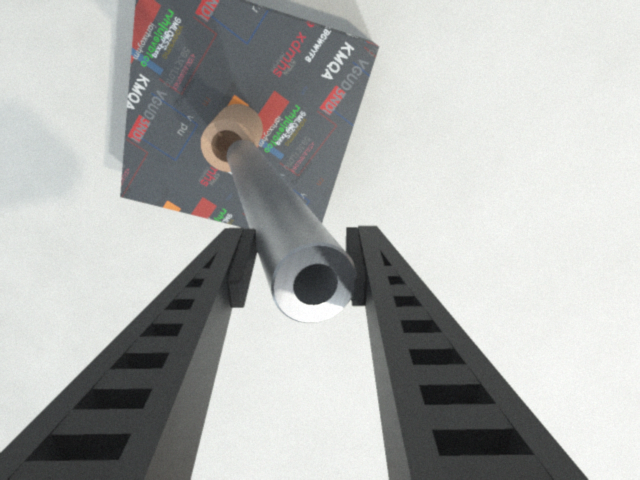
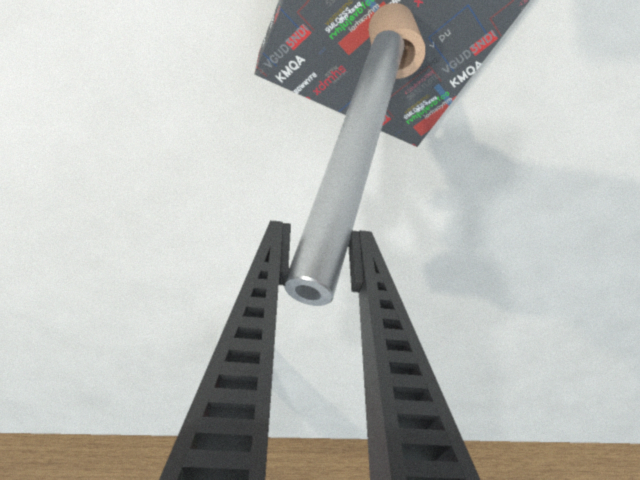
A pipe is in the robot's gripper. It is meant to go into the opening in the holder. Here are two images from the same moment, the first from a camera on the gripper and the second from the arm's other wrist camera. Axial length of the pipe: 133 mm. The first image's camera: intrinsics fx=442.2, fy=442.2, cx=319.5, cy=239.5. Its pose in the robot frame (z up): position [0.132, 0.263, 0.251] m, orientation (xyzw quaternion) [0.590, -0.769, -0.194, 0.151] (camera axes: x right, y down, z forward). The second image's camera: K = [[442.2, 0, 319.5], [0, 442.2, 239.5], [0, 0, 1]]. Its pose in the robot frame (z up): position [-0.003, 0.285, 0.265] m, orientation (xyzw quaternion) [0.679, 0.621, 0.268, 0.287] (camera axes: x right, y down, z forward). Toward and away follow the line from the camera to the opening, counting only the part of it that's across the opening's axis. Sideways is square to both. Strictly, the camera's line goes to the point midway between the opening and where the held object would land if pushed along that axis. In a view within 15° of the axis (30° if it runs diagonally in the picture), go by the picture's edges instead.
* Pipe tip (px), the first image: [243, 156]
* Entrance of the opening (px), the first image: [227, 146]
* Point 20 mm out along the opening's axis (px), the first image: [218, 161]
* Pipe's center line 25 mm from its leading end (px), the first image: [249, 166]
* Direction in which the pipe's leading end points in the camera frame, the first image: [-0.24, -0.33, 0.91]
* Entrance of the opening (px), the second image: [399, 54]
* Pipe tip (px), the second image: [388, 45]
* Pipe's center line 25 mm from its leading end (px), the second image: [378, 76]
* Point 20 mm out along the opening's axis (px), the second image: [405, 74]
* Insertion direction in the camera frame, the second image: [-0.01, -0.72, 0.69]
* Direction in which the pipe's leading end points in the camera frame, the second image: [0.26, -0.77, 0.59]
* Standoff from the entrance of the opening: 2.2 mm
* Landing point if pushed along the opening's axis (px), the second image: [387, 43]
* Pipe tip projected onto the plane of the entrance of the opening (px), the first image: [244, 154]

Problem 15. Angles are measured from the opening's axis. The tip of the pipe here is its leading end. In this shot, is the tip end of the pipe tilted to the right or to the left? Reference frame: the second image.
It's tilted to the right.

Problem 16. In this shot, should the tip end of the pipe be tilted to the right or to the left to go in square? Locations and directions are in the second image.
It should be tilted to the left.

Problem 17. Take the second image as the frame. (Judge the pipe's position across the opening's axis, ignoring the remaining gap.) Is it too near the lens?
Yes

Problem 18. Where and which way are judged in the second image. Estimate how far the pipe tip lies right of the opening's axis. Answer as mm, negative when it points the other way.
-3.7

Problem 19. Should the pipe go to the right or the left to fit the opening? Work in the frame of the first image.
It should go to the left.

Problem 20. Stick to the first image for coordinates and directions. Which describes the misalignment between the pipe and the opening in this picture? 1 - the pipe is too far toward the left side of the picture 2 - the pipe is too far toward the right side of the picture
2
